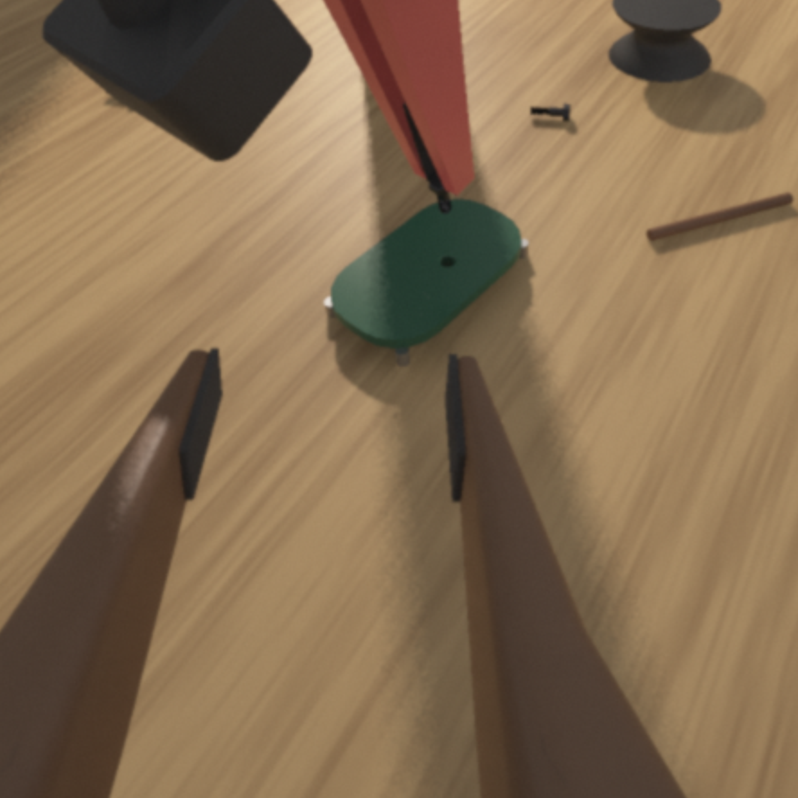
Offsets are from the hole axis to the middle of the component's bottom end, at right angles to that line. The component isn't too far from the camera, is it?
No, it isn't.

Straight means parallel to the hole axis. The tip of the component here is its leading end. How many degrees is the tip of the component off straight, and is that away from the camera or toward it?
20°, away from the camera

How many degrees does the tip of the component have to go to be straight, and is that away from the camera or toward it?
20°, toward the camera

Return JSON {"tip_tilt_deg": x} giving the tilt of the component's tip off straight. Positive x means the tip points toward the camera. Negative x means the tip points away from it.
{"tip_tilt_deg": -20}

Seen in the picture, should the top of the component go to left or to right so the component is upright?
right

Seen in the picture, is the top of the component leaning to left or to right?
left
